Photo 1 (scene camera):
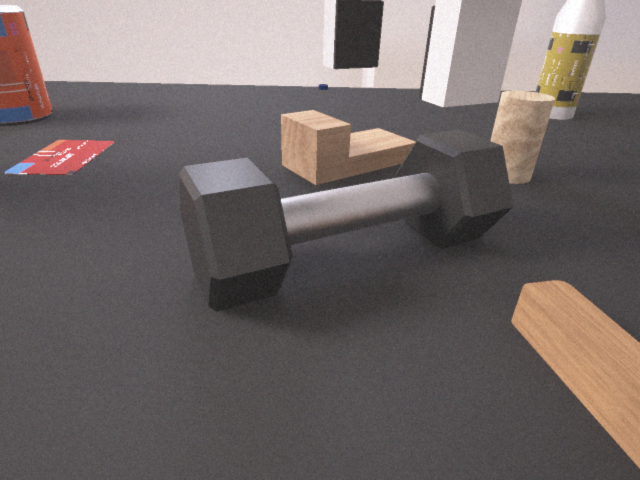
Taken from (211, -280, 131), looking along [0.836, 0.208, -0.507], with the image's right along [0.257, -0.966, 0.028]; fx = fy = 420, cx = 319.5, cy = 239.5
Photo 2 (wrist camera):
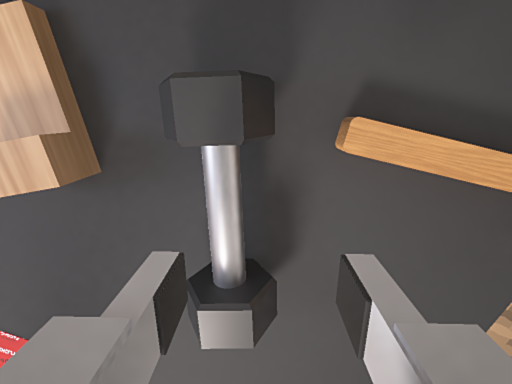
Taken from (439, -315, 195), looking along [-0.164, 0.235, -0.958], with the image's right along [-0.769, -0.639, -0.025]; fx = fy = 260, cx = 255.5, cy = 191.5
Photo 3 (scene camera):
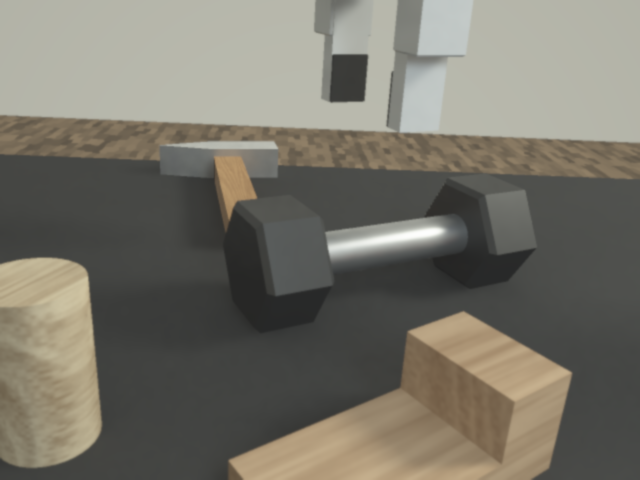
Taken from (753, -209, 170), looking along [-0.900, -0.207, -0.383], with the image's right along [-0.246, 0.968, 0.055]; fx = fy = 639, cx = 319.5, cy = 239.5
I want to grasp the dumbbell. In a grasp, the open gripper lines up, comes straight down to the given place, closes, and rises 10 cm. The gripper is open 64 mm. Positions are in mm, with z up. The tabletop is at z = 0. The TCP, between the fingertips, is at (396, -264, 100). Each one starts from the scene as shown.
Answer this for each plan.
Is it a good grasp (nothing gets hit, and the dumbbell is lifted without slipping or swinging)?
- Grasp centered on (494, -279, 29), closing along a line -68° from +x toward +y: No.
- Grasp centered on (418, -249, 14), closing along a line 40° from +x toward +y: Yes.
